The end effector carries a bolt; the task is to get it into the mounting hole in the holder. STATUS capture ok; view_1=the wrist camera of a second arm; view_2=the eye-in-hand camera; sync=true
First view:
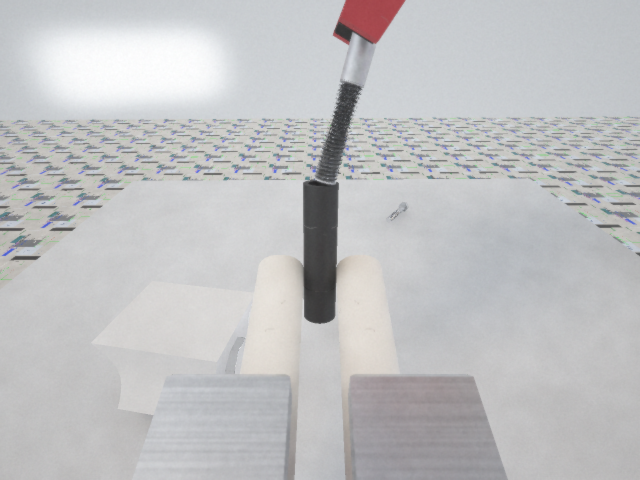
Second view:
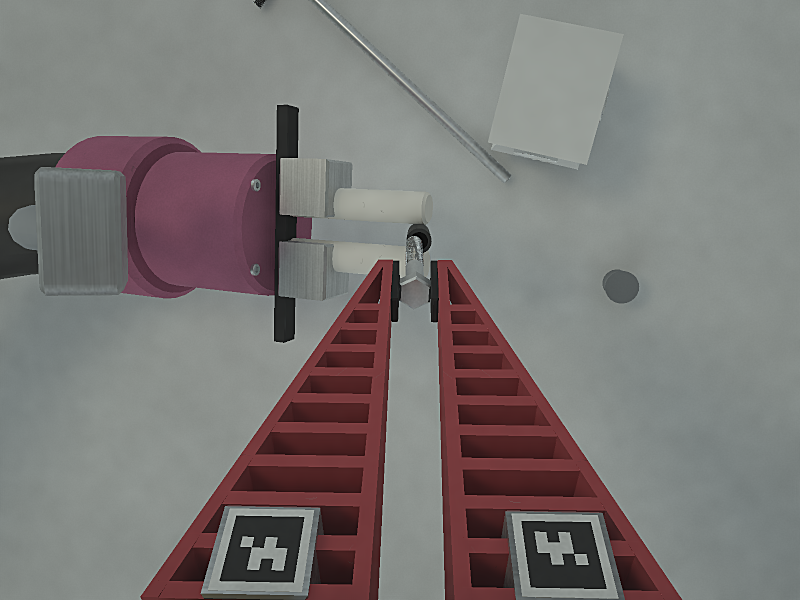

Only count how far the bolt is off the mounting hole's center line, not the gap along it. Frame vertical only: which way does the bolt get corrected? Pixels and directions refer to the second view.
Toward the top

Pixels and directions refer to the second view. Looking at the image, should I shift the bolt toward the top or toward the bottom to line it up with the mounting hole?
Shift it toward the top of the image.

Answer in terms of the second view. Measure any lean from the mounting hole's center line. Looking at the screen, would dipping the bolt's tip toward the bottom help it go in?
Yes

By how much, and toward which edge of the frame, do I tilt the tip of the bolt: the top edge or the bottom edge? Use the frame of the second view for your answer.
15° toward the bottom edge

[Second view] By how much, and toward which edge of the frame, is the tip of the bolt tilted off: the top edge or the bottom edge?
15° toward the top edge

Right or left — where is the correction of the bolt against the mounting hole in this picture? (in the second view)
Right

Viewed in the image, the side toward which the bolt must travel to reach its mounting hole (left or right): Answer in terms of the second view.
Right

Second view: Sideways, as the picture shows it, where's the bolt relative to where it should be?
Too far left
